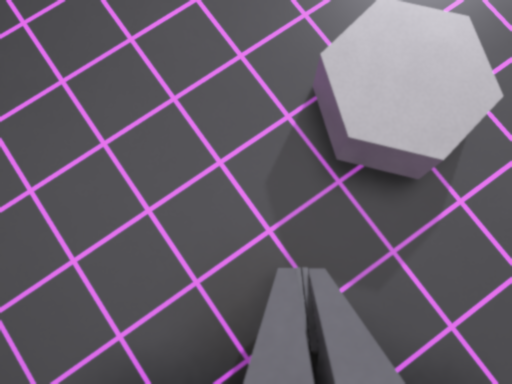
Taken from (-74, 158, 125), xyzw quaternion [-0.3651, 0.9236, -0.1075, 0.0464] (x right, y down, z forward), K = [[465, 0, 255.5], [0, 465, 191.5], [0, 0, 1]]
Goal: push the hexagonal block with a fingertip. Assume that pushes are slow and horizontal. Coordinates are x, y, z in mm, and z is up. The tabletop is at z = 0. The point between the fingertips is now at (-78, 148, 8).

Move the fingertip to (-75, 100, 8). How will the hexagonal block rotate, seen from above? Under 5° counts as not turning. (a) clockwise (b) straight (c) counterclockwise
c
